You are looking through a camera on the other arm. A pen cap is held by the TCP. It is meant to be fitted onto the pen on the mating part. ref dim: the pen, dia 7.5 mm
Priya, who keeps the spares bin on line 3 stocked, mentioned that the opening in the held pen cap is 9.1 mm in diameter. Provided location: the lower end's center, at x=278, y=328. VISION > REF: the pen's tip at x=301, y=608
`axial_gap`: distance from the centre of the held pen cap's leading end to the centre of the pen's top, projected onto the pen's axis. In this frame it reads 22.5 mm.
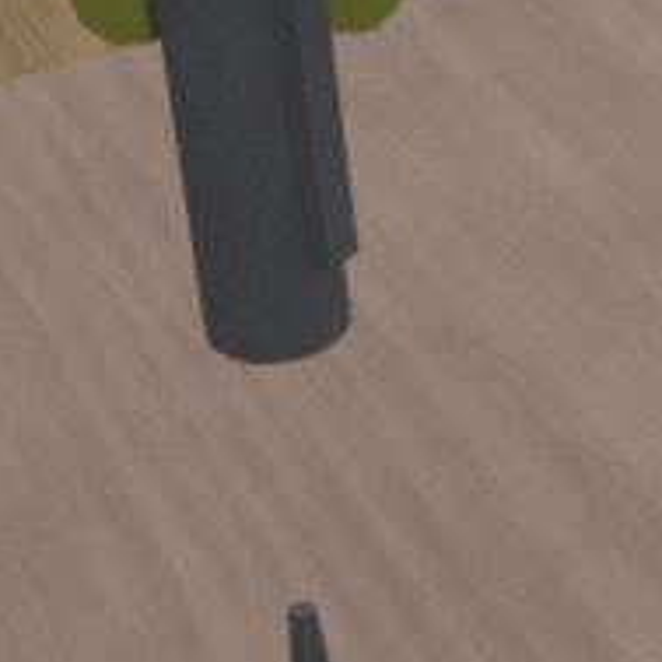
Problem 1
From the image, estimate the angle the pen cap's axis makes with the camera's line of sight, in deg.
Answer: 61 degrees

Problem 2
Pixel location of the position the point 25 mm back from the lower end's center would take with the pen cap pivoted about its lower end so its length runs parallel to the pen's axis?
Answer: x=233, y=32

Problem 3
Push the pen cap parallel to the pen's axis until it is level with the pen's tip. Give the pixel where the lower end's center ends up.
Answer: x=316, y=573

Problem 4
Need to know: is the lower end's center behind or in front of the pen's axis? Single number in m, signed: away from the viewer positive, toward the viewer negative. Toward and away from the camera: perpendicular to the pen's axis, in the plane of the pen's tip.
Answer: +0.0047

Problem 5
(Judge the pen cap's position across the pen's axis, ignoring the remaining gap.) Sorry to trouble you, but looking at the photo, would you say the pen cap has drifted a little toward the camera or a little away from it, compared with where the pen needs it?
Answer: away
